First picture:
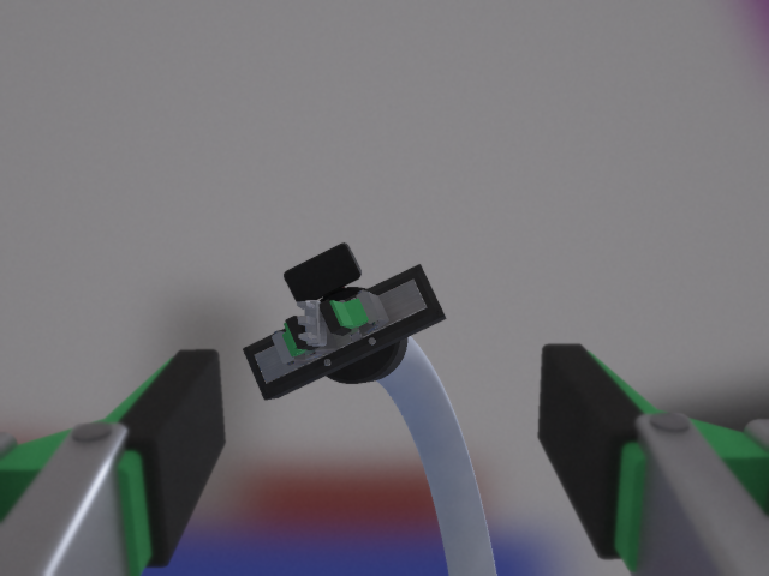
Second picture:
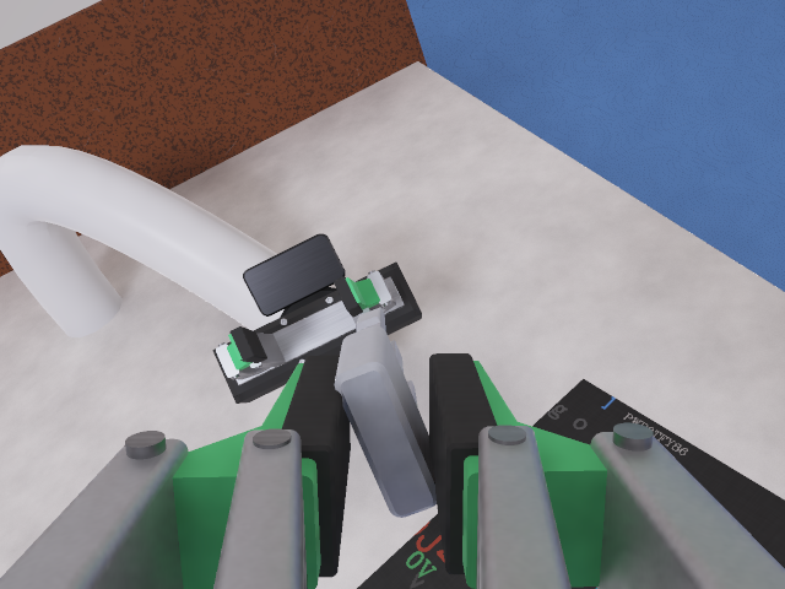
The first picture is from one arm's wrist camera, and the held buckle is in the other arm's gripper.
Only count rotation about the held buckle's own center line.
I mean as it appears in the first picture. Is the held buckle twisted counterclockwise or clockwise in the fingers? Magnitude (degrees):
21° clockwise
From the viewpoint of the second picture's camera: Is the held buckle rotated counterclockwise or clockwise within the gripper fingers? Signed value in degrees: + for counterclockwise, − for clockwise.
21
